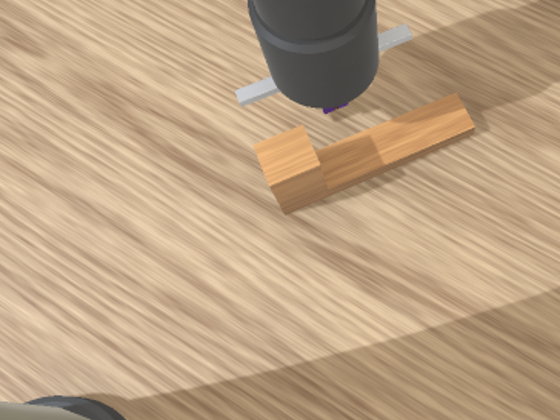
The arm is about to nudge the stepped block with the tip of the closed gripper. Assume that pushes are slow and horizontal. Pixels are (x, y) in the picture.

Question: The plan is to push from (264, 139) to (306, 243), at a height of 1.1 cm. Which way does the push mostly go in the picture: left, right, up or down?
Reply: down

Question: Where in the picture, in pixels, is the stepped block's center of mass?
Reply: (338, 159)

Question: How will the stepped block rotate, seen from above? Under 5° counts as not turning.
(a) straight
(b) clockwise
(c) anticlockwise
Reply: c
